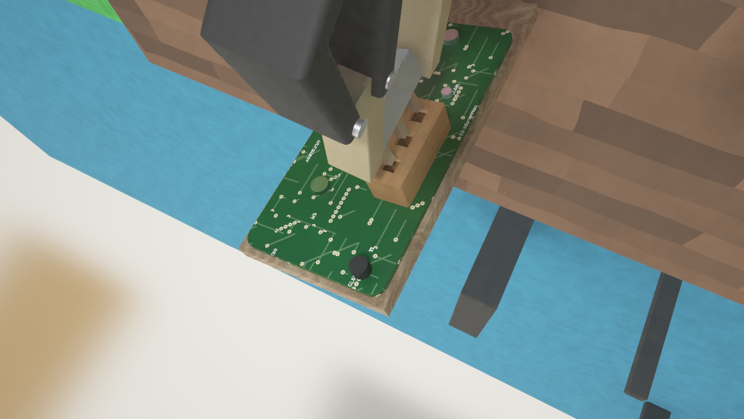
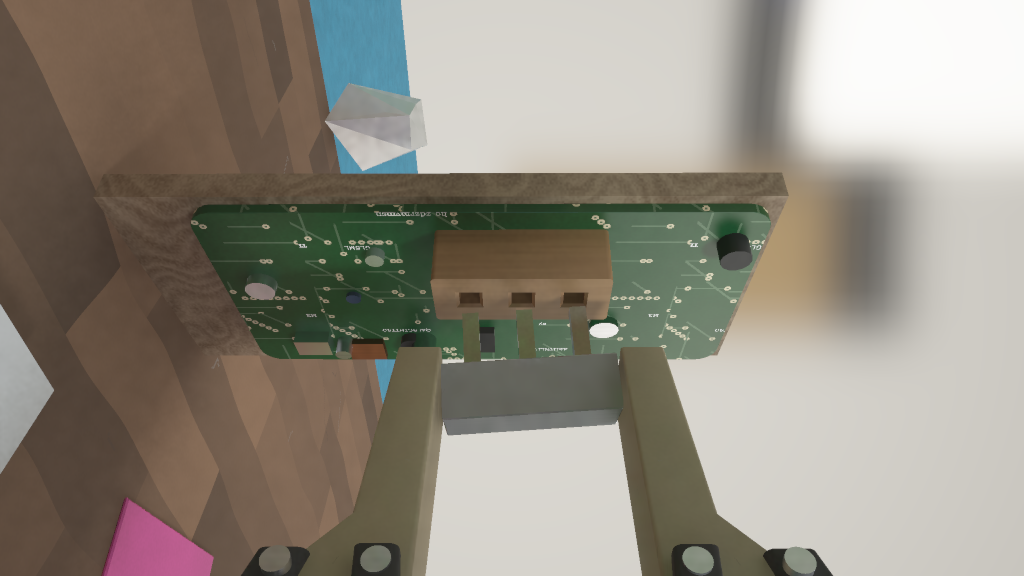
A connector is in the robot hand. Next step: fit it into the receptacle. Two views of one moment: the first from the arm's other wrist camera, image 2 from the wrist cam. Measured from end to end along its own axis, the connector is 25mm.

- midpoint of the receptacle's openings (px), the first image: [404, 139]
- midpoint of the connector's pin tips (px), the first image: [403, 134]
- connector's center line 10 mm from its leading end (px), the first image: [391, 117]
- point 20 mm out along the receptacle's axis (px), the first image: [390, 104]
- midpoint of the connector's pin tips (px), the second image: [523, 312]
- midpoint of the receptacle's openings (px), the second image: [521, 300]
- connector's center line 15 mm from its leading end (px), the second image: [528, 376]
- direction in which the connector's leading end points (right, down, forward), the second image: [-0.07, -0.90, 0.43]
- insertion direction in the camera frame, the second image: [0.01, -0.82, 0.57]
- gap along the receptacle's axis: 4.1 mm
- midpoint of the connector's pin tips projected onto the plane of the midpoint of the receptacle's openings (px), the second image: [523, 297]
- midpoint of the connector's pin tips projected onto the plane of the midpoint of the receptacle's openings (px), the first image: [405, 141]
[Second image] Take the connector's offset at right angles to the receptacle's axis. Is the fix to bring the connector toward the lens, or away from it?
Away from the lens, 0.9 mm.
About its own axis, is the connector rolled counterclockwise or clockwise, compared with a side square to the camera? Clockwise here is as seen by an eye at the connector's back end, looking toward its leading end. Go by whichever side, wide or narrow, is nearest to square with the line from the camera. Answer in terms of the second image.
clockwise
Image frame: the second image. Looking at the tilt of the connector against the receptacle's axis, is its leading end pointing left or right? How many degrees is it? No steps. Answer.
left, 4°
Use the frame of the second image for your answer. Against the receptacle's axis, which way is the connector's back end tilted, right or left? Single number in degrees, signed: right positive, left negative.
+4
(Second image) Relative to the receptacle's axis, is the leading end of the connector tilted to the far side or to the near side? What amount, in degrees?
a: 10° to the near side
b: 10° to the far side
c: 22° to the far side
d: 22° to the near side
a
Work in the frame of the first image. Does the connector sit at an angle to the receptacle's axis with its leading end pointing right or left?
right
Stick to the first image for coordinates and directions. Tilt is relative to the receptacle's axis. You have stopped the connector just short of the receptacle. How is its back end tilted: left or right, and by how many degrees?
Left, 10°
